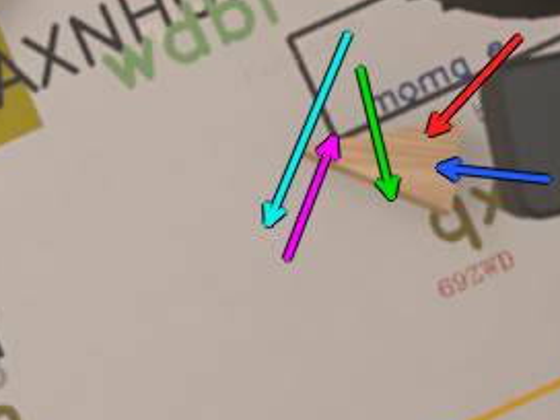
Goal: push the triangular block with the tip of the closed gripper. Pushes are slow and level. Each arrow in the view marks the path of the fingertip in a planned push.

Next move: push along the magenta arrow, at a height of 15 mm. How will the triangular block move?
It slides, and turns clockwise by about 35° (seen from above).

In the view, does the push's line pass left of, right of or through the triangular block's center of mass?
Left of it

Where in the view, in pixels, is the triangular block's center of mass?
(401, 162)

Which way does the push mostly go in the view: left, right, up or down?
up

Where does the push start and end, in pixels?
From (287, 258) to (333, 138)
